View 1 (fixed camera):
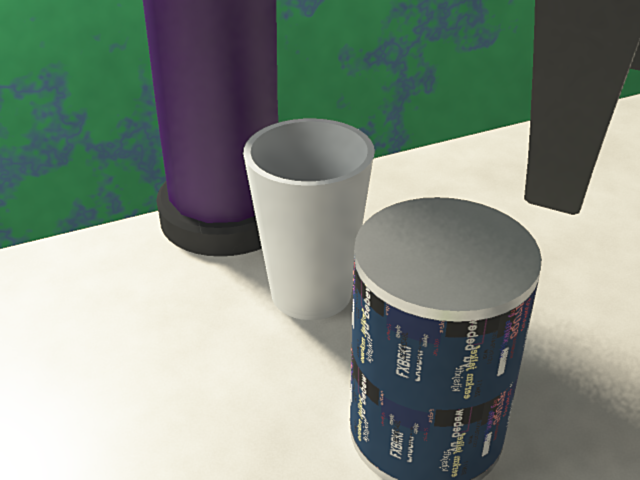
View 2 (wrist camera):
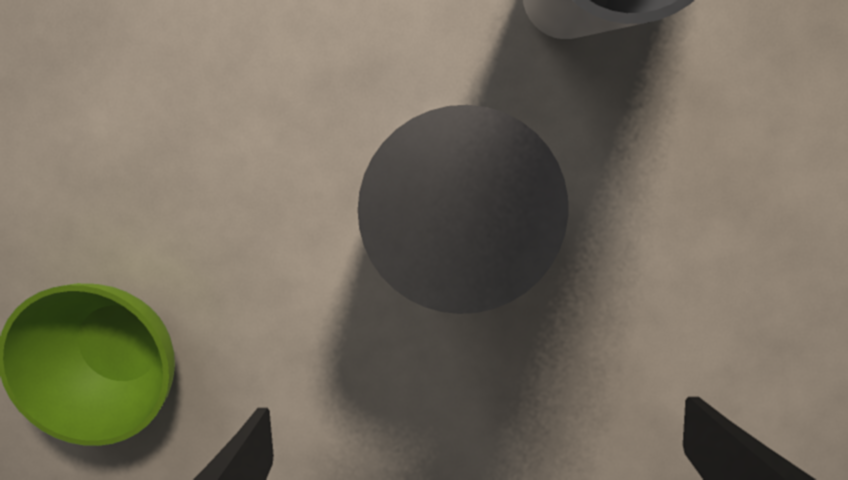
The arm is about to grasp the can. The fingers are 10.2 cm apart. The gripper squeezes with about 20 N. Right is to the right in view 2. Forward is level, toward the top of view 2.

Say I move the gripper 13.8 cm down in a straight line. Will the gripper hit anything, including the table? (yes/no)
no
